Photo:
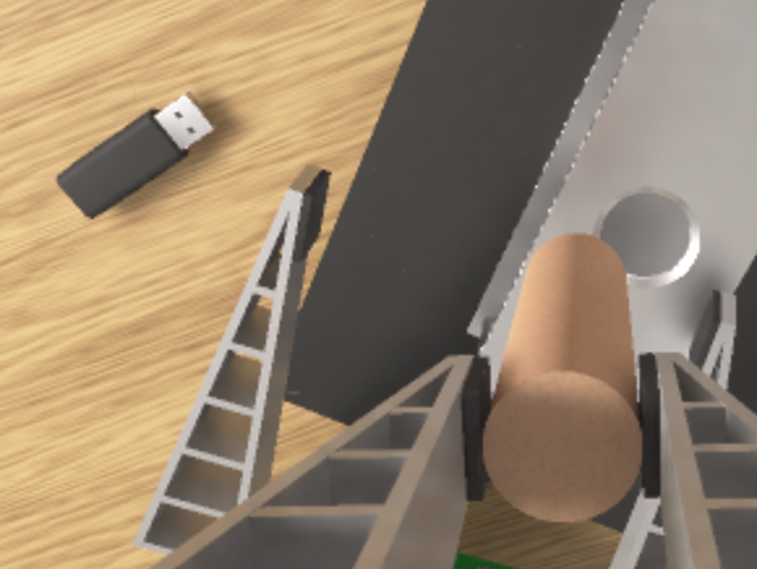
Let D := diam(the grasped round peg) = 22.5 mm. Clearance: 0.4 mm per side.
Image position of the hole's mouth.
(646, 238)
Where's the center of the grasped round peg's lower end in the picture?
(575, 283)
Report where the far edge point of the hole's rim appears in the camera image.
(650, 281)
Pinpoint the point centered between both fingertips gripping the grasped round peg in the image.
(565, 404)
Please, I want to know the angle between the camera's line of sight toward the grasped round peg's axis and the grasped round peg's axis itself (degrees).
13 deg
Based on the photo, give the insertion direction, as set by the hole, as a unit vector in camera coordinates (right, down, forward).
[-0.04, -0.47, 0.88]
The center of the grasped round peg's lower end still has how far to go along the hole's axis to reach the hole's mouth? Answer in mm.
40.8 mm
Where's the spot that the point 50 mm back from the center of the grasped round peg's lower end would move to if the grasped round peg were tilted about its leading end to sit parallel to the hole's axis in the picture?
(579, 388)
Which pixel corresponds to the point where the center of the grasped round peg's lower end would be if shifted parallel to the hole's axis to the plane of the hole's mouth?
(573, 220)
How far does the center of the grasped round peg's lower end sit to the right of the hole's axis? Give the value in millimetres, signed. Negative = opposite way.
-17.6
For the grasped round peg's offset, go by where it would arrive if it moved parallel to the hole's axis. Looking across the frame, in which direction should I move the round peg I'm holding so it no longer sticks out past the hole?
To the right.
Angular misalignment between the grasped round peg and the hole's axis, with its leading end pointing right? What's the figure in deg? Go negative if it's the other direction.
1
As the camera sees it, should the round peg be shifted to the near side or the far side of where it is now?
the far side
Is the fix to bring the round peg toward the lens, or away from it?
Away from the lens, 7.0 mm.
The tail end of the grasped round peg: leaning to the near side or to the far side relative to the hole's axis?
Near side
